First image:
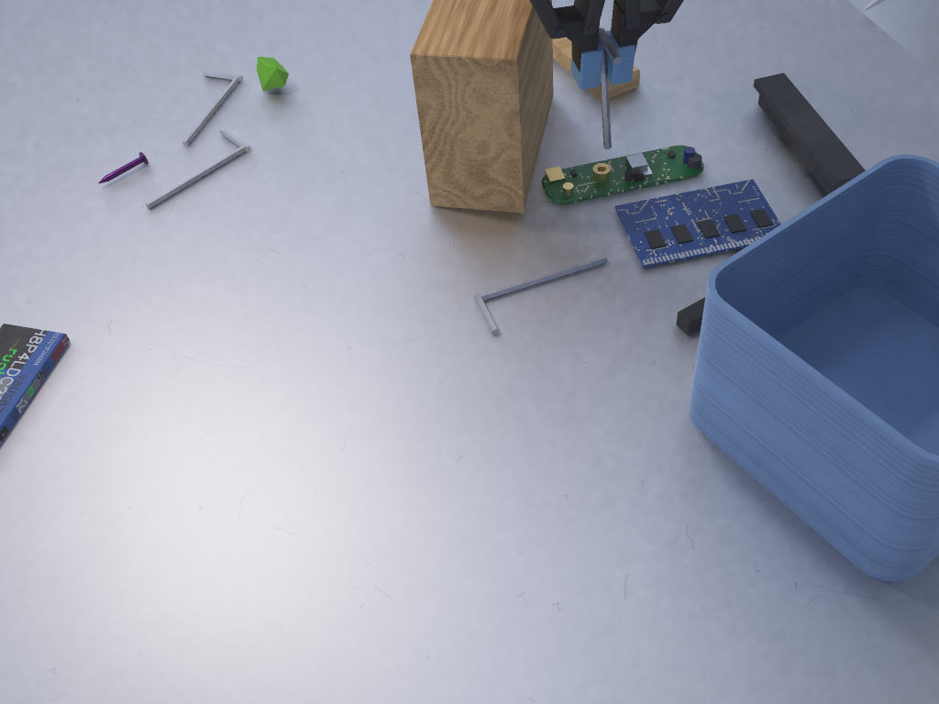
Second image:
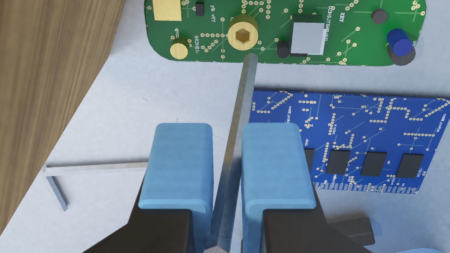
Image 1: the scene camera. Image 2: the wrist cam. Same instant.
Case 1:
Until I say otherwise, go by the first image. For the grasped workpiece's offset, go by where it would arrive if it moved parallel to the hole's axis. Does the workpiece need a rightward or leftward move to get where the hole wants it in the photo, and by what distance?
Leftward, 2.7 mm
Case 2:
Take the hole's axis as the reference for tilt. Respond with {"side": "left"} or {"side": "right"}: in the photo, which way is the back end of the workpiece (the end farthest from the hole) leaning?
{"side": "left"}
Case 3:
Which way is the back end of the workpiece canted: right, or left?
It's canted left.
